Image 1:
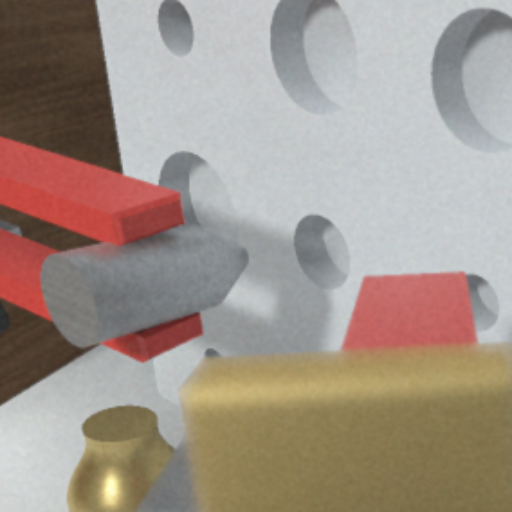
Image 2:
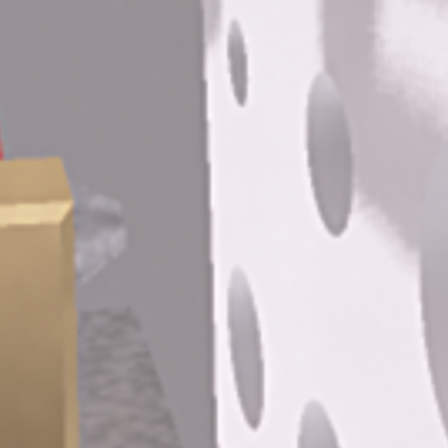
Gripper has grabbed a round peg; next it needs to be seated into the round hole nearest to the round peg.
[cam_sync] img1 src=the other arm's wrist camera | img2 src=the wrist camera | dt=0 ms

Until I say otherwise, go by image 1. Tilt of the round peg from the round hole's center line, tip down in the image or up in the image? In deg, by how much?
down, 3 degrees
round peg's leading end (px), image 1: (240, 255)
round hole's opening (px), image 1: (321, 252)
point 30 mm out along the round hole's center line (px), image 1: (240, 281)
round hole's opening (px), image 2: (328, 154)
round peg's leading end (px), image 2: (121, 225)
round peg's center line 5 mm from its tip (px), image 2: (83, 230)
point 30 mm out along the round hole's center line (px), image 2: (105, 175)
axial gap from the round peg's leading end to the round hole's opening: 28.4 mm
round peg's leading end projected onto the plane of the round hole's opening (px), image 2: (330, 204)
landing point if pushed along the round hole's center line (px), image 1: (318, 229)

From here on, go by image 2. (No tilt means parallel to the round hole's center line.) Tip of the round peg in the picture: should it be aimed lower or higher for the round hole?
lower
